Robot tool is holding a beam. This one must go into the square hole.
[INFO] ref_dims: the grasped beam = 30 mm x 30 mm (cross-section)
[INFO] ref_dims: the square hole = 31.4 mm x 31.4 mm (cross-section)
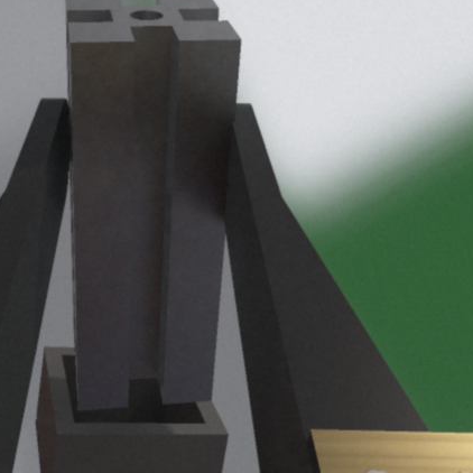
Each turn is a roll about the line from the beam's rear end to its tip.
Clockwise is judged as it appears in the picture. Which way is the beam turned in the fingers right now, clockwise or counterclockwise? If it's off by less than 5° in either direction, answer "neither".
counterclockwise
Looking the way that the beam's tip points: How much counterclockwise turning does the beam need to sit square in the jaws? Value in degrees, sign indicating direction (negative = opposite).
-8
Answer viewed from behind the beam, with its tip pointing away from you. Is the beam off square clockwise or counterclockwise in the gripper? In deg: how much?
counterclockwise, 8°
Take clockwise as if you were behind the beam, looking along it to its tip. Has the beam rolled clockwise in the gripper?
no
